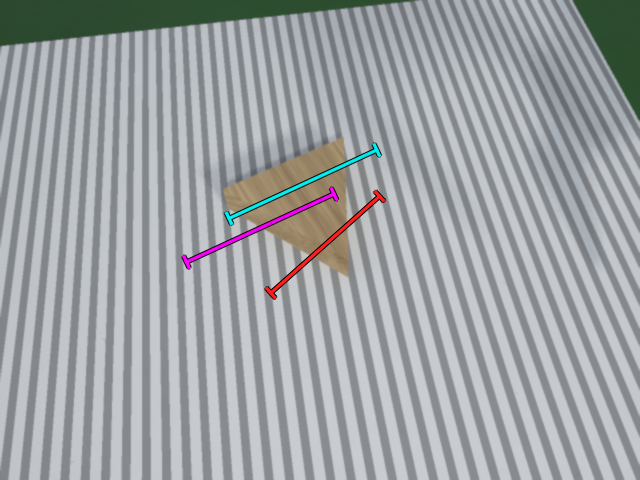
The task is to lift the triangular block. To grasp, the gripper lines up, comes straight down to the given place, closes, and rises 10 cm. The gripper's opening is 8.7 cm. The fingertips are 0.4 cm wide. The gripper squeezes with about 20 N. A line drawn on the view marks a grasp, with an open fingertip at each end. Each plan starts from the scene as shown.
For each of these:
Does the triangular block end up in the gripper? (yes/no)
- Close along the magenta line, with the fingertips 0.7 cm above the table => no
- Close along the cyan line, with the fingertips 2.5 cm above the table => no
